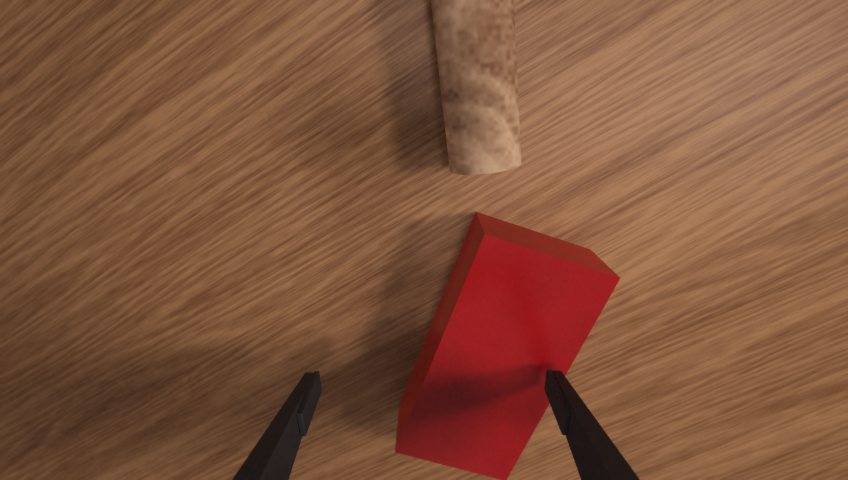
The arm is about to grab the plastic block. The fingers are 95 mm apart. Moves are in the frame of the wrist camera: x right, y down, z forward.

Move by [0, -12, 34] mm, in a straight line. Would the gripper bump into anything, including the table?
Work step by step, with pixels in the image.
Path of the gripper's tip: [432, 379] to [431, 332]
Height above the table: 36 mm to 0 mm
After 6 mm, a finger hits the plastic block at [546, 360].
Answer: Yes.
